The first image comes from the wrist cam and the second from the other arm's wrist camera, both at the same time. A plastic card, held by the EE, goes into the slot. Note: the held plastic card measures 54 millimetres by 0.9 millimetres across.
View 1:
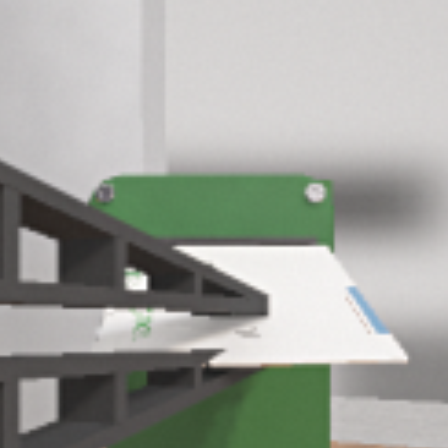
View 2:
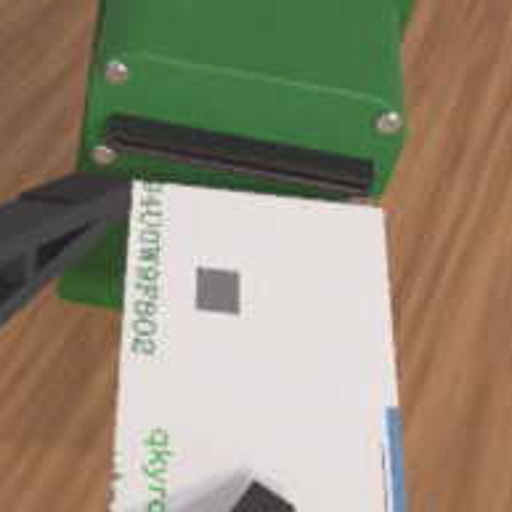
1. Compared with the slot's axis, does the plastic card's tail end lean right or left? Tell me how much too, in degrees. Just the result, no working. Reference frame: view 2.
Right, 3°

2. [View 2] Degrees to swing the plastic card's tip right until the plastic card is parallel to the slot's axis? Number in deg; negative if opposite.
3

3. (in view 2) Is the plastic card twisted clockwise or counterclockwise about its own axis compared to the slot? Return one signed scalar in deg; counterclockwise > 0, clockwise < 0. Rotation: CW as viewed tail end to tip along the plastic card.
0

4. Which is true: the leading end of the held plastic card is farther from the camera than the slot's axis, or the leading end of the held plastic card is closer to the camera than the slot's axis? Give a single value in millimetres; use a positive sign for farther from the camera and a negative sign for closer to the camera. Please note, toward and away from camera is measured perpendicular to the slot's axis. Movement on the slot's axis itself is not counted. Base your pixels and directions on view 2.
0.6

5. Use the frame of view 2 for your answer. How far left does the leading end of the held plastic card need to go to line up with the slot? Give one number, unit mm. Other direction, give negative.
4.5

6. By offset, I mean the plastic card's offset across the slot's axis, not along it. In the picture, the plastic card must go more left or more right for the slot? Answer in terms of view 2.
More left

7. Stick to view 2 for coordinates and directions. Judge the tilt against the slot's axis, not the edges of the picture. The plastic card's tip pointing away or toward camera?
toward

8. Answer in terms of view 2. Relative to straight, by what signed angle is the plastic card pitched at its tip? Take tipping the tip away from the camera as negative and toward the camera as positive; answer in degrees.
+15°
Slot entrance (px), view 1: (210, 248)
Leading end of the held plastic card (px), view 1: (225, 247)
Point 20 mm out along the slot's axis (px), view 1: (205, 246)
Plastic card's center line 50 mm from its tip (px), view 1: (236, 301)
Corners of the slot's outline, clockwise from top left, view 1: (110, 244), (309, 244), (309, 252), (110, 252)
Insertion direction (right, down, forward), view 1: [0.01, -0.07, 1.00]
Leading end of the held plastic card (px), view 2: (257, 194)
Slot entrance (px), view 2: (238, 165)
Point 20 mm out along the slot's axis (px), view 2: (233, 236)
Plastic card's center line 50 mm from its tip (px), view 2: (259, 438)
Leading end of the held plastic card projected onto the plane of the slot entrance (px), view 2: (258, 168)
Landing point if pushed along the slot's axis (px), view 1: (226, 248)
